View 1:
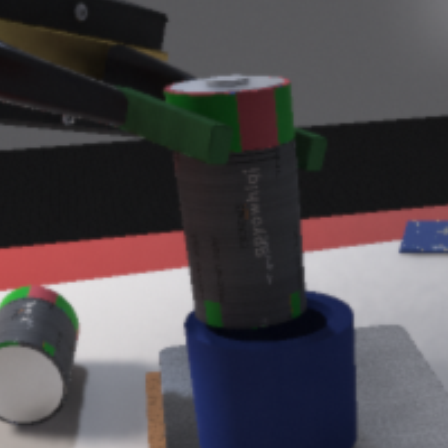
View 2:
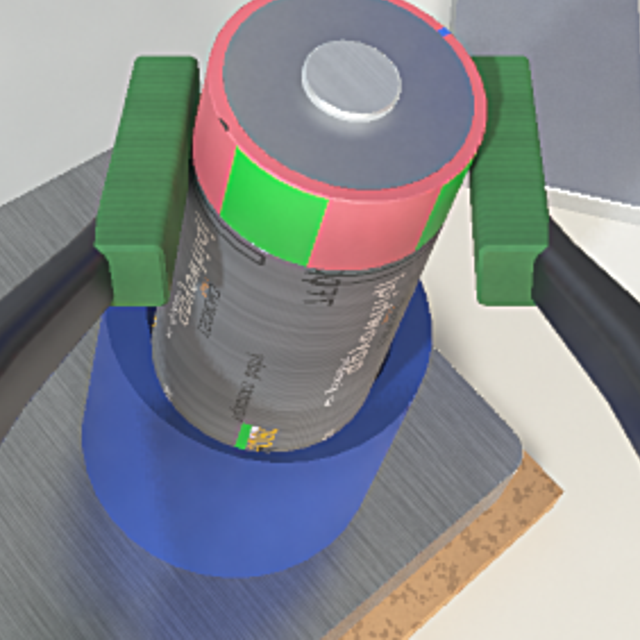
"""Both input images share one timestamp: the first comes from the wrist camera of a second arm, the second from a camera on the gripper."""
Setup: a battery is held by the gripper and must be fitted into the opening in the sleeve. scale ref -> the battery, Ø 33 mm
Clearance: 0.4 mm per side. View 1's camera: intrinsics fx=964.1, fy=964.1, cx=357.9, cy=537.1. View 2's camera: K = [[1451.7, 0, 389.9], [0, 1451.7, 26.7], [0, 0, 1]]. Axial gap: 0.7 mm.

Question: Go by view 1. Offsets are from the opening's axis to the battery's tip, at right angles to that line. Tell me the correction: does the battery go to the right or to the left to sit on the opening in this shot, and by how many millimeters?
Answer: To the right, 5.1 millimeters

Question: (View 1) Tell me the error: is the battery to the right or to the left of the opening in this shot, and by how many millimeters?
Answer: To the left, 5.1 millimeters

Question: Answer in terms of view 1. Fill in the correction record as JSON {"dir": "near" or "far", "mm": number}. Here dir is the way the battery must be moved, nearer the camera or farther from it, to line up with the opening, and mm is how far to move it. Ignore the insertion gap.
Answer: {"dir": "near", "mm": 5.2}

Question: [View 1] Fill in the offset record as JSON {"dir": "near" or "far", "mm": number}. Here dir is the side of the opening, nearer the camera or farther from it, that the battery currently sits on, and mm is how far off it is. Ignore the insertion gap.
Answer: {"dir": "far", "mm": 5.2}

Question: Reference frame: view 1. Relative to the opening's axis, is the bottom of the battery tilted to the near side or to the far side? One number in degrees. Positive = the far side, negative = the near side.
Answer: -1

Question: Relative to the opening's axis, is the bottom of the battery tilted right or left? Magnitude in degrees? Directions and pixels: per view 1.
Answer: right, 1°

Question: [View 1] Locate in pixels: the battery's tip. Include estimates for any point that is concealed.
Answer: (251, 309)

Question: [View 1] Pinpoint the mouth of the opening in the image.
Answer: (269, 317)

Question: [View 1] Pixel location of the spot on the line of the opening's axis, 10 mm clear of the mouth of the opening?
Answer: (266, 283)

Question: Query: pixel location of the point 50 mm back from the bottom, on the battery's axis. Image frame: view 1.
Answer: (232, 128)

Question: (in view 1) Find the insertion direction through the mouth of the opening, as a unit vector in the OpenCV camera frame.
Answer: [0.03, 0.83, 0.55]

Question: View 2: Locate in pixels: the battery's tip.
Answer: (264, 347)

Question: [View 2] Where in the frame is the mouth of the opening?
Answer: (272, 308)

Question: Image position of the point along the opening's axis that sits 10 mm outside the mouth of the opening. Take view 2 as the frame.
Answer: (284, 271)

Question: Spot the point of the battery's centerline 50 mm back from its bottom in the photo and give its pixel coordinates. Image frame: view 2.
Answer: (331, 140)

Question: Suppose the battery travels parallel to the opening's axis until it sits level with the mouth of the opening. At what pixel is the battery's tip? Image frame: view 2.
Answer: (264, 349)

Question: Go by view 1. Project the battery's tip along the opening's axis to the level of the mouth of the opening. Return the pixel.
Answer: (251, 312)
